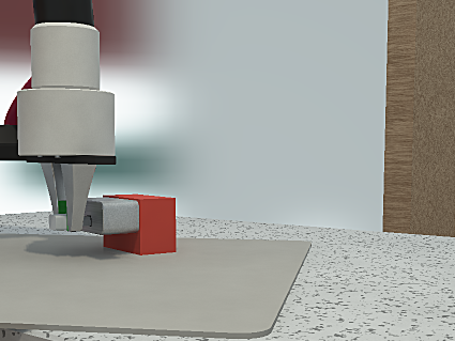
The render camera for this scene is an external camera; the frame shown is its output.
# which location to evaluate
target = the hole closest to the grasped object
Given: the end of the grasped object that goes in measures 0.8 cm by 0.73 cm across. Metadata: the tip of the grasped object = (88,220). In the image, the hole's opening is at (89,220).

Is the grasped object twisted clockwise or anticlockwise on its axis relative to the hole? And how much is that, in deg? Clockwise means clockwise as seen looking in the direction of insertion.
Can't tell exactly from this view: probably between 36 deg clockwise and 14 deg anticlockwise. A closer look or another angle would help.

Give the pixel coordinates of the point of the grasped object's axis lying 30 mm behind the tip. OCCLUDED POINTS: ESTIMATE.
(52,222)

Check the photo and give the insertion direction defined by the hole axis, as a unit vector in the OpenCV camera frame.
[0.81, -0.05, 0.59]

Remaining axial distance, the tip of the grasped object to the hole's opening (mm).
0.2 mm

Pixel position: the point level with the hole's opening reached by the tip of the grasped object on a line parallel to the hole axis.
(89,220)

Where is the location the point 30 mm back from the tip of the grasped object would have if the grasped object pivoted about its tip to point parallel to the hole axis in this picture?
(52,222)
